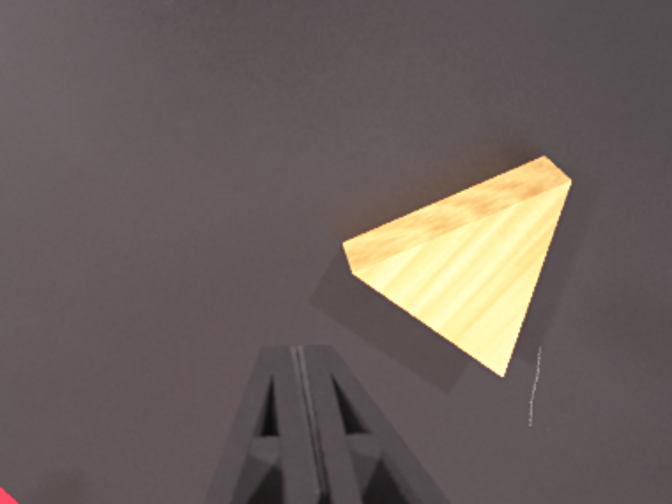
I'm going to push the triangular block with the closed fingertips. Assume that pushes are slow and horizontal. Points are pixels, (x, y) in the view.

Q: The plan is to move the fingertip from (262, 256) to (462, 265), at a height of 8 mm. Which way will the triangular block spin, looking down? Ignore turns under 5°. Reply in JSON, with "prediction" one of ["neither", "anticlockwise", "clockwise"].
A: {"prediction": "neither"}

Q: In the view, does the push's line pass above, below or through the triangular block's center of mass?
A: Through it

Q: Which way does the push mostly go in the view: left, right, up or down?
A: right
